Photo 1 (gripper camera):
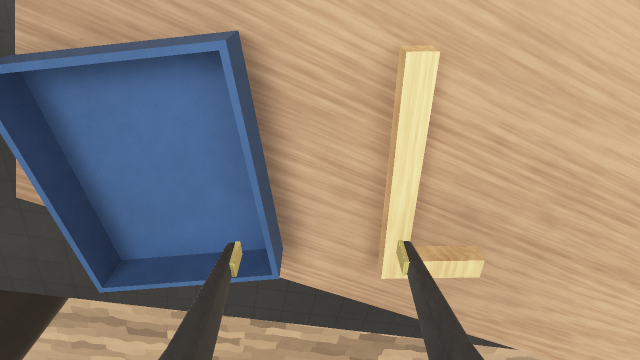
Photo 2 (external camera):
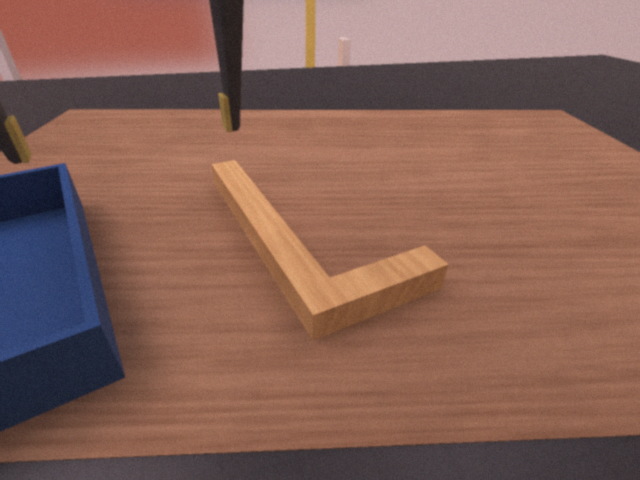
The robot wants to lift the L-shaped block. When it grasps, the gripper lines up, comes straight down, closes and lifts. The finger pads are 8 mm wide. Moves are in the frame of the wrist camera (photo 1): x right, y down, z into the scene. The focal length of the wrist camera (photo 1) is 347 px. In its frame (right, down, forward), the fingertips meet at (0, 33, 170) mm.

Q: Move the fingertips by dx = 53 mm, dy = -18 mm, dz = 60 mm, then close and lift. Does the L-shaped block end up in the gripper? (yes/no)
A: yes
